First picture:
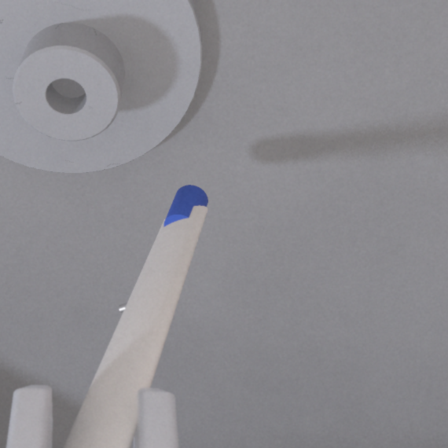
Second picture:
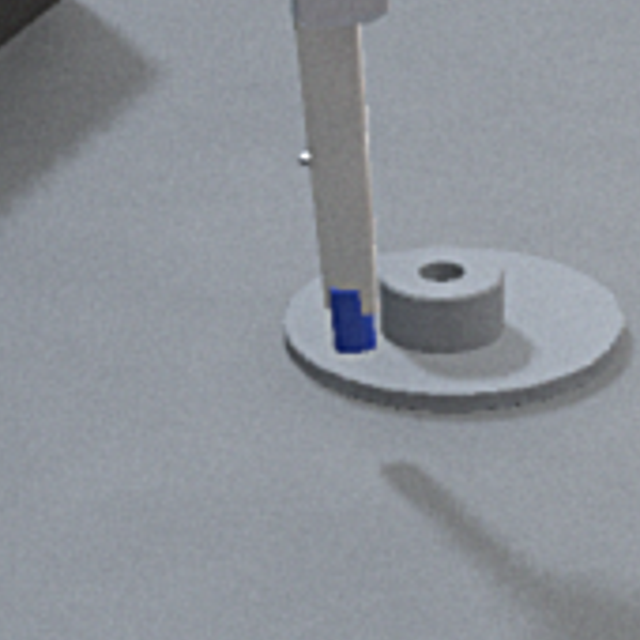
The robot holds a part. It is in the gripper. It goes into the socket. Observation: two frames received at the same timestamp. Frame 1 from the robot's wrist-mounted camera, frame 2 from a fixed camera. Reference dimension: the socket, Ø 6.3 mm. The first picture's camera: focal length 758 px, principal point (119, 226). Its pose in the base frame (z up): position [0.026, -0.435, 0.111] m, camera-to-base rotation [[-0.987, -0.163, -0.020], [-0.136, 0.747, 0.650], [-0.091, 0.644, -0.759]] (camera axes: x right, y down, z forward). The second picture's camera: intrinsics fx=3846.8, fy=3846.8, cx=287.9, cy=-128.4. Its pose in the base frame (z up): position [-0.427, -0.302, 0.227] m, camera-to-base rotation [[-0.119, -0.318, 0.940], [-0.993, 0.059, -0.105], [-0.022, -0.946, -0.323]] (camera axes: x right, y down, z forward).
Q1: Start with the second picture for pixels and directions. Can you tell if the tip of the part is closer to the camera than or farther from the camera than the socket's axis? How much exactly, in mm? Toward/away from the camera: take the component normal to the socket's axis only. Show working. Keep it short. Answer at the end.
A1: The second picture: leading end at (355, 348), socket at (441, 271)
The first picture: leading end at (192, 197), socket at (66, 96)
Let g be the gap along the axis, d the offset away from the second picture's camera, and s the offset to the right in the second picture
s ≈ -11.3 mm
In the second picture it looks -9.7 mm out along the axis: 0.91 g + 0.42 d + 0.01 s = -9.7
In the first picture it looks 24.5 mm across the axis (right is positive): -1.0 d = 24.5
Solving: g = 0.8 mm, d = -24.5 mm
Answer: closer, 24.5 mm
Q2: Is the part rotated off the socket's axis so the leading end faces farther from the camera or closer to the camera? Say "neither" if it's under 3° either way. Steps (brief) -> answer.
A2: If it were straight, the part would be seen about 64° from end-on
It's seen about 76° from end-on
Its back end leans 76 - 64 = 12° farther from the camera, so its leading end points closer to the camera
Answer: closer
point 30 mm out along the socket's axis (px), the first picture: (30, 222)
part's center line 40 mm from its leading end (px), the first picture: (119, 385)
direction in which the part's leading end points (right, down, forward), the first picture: [0.30, -0.63, 0.72]
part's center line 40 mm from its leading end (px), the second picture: (328, 39)
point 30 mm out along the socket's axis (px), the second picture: (439, 61)
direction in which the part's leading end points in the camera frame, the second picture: [0.09, 0.99, 0.12]
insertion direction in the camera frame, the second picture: [0.02, 0.95, 0.32]
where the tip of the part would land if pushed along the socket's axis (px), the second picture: (355, 353)
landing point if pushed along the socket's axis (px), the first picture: (192, 195)
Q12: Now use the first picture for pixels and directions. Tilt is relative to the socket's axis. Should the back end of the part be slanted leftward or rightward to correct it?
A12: It should be slanted rightward.
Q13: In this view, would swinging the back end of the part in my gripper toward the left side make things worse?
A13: Yes
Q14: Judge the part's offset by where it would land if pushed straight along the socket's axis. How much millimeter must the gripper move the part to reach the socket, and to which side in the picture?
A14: 22.1 mm to the left
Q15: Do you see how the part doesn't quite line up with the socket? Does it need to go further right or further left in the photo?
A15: It needs to go further left.
